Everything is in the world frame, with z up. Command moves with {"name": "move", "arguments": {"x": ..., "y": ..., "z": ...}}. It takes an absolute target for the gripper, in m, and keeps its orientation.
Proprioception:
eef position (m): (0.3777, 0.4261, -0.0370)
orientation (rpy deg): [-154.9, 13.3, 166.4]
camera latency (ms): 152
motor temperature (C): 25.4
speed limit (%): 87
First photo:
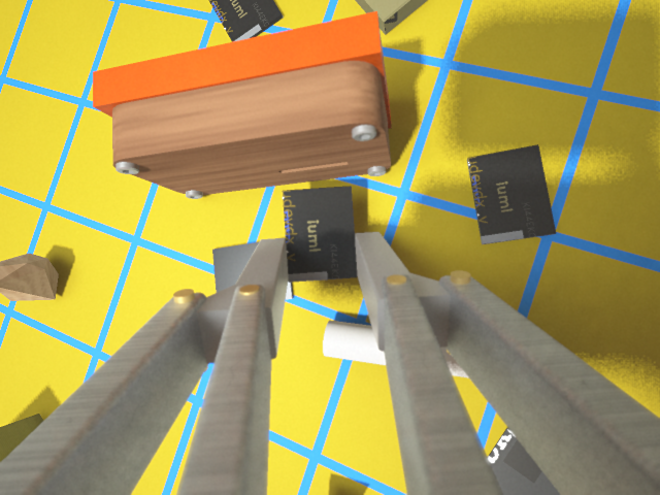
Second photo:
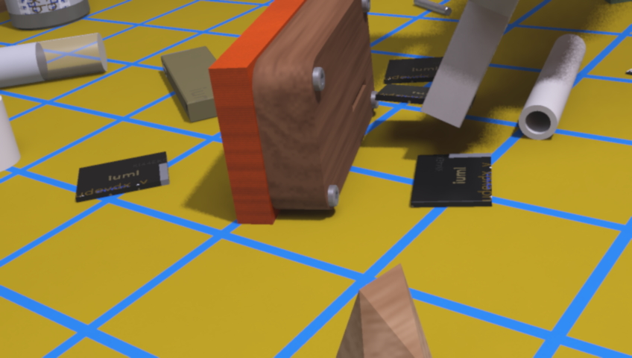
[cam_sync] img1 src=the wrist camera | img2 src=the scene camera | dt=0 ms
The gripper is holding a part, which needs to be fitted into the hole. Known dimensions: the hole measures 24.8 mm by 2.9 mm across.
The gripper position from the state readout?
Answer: (0.3777, 0.4261, -0.0370)
